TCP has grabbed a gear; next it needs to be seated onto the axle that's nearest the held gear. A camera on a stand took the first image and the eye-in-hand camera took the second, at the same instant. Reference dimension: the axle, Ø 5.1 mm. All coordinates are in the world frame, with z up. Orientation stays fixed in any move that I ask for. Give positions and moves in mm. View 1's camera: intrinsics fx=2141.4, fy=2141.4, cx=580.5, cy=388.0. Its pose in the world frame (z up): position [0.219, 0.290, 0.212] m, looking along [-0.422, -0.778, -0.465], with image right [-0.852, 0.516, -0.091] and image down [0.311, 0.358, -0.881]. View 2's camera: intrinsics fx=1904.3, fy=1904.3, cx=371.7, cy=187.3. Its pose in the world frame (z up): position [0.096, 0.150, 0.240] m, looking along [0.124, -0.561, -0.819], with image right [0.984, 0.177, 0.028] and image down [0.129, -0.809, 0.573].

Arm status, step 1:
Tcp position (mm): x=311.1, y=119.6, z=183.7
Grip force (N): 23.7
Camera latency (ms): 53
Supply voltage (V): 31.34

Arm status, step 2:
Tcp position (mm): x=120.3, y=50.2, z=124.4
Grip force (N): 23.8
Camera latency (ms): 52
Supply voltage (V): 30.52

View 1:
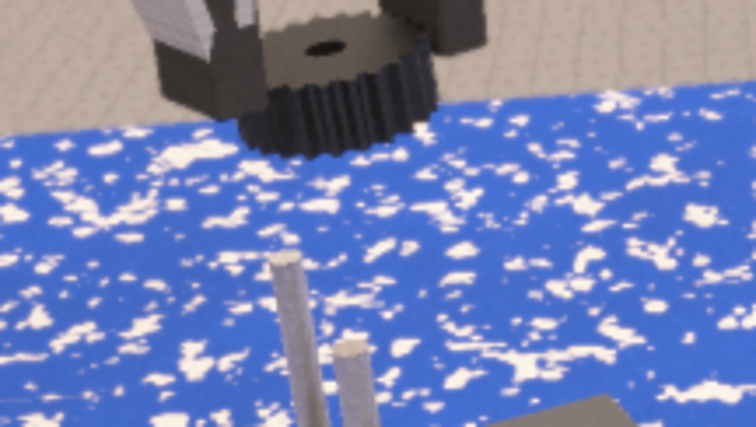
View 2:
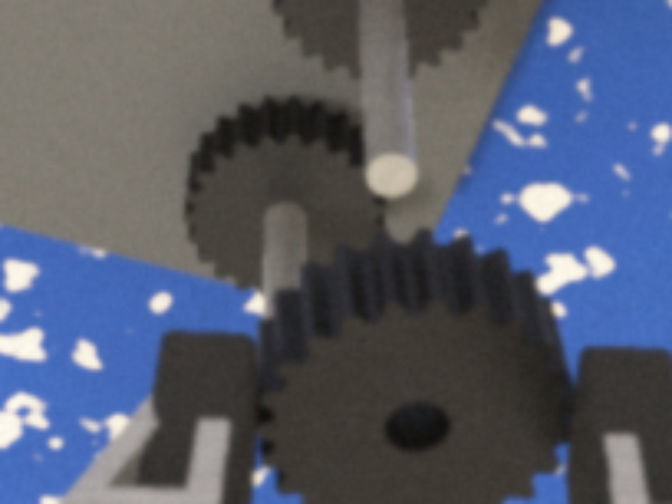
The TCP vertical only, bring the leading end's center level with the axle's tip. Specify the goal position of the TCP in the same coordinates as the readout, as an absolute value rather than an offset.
x=120.3, y=50.2, z=89.7
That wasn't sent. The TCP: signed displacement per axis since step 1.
x=-190.8, y=-69.4, z=-59.3
